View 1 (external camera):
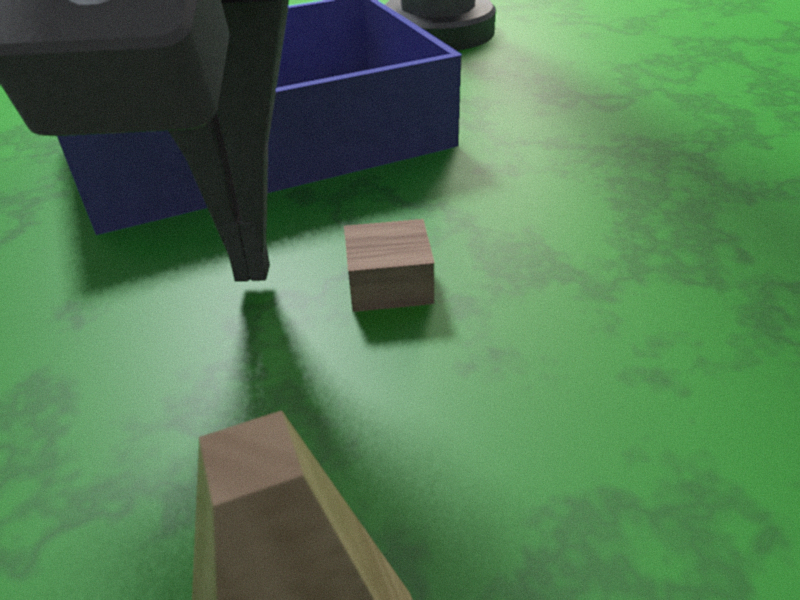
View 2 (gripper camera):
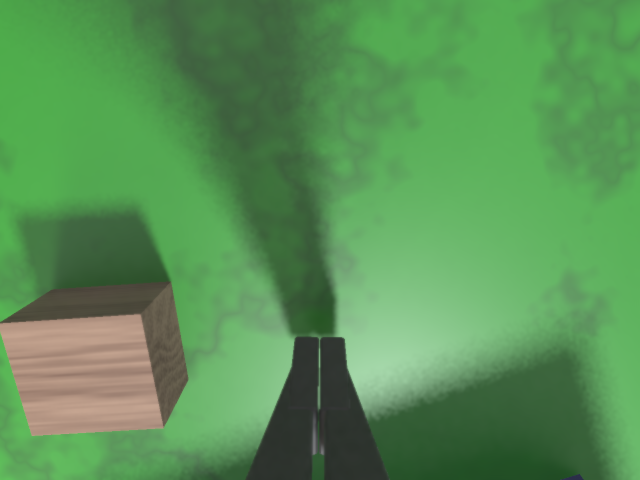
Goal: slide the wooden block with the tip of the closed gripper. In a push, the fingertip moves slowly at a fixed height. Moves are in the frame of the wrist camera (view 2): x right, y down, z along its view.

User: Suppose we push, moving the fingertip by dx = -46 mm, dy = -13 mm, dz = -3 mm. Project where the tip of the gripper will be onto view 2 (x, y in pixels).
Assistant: [142, 309]

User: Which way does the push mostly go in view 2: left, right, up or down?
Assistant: left

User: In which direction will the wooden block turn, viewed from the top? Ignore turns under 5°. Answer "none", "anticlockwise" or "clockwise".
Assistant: anticlockwise

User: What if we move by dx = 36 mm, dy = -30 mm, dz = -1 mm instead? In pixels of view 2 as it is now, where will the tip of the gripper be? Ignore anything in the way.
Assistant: [453, 246]
